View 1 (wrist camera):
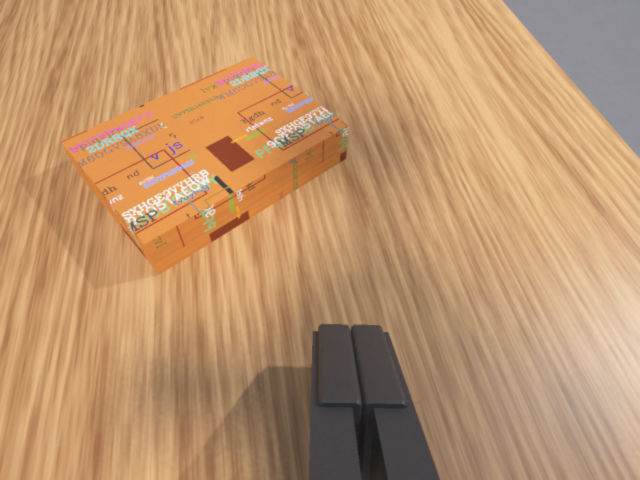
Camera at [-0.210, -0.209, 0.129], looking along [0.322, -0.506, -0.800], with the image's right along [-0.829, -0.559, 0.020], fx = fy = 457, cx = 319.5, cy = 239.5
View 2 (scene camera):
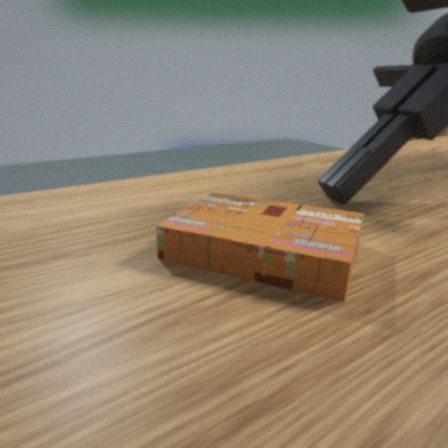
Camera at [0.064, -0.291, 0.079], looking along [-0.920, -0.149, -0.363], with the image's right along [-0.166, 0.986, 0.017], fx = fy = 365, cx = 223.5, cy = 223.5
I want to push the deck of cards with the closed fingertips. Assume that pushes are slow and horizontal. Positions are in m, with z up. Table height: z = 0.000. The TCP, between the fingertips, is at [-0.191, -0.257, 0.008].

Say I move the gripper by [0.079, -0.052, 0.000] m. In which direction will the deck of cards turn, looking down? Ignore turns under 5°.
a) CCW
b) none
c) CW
a
